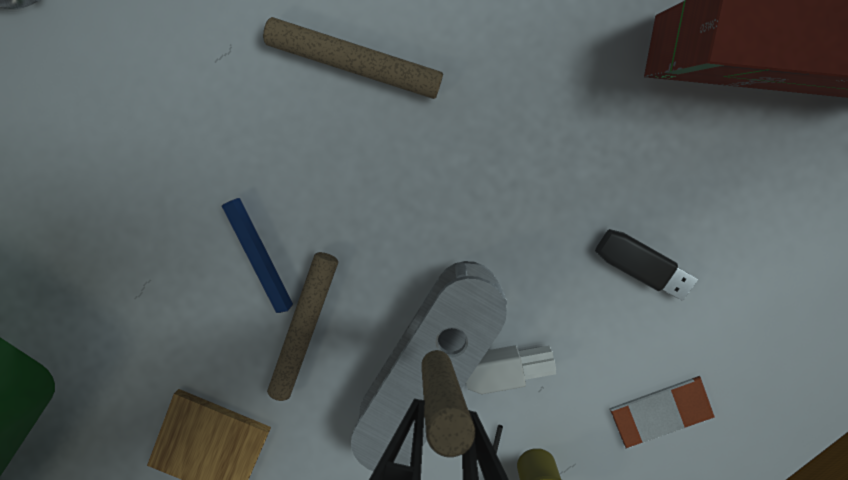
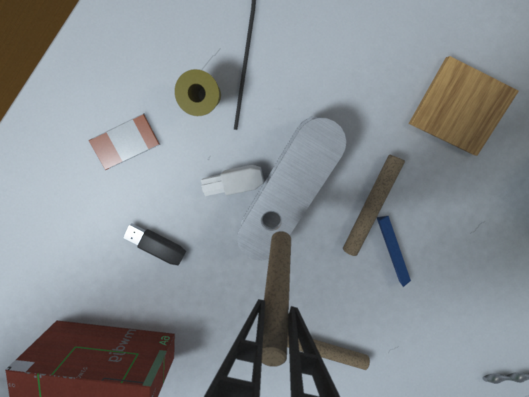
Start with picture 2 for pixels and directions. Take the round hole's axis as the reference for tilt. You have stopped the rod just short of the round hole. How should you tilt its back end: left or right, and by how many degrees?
Right, 3°
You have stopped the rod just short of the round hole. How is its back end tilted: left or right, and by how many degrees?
Left, 3°
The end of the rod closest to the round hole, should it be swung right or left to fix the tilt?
It should be swung left.
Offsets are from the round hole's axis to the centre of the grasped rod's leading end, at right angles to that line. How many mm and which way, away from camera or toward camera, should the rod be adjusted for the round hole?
1.7 mm toward the camera.
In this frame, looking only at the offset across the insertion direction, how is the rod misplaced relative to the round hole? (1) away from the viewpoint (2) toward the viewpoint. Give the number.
1
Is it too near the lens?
No
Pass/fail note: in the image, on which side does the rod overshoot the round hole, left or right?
Right
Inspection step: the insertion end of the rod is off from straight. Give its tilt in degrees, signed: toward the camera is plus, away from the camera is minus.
15°
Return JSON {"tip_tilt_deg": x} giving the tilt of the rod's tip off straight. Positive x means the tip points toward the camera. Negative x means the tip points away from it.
{"tip_tilt_deg": 15}
